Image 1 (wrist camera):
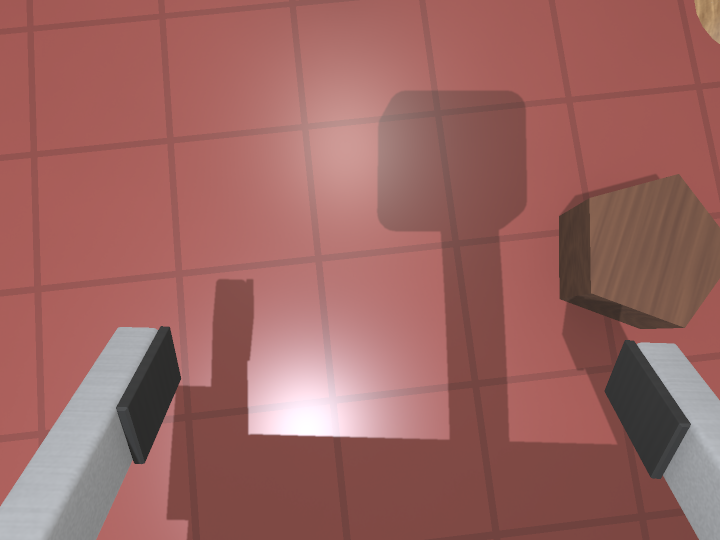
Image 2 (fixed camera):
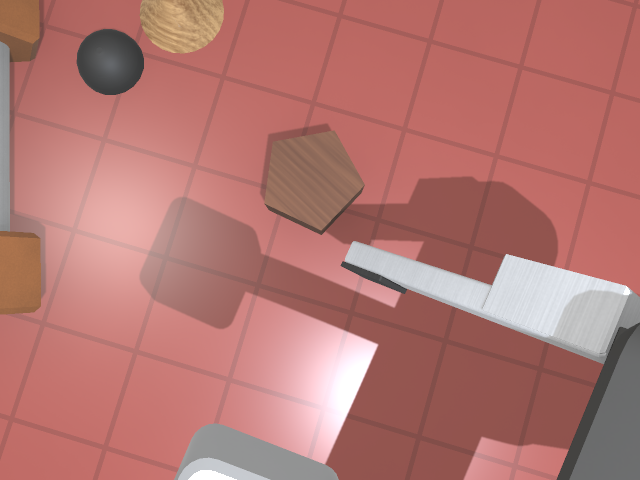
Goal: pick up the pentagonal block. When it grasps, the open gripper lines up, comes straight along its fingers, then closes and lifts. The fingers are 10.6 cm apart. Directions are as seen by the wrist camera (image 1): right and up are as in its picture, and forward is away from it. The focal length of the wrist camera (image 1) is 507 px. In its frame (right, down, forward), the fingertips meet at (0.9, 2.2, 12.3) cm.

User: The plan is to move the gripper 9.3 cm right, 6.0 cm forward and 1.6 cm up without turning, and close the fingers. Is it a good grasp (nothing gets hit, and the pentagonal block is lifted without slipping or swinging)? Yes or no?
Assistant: Yes

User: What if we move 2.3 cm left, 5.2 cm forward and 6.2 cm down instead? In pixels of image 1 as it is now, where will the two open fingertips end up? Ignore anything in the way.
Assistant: (163, 507) and (470, 516)

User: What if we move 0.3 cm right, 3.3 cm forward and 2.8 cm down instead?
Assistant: (225, 424) and (568, 434)

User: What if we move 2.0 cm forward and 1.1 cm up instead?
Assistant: (202, 302) and (578, 314)

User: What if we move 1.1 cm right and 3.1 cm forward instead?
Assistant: (250, 335) and (598, 346)

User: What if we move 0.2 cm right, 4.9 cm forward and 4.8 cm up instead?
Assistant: (235, 187) and (547, 197)

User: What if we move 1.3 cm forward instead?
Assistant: (193, 344) and (589, 356)

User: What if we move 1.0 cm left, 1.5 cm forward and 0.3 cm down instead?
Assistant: (159, 354) and (548, 365)
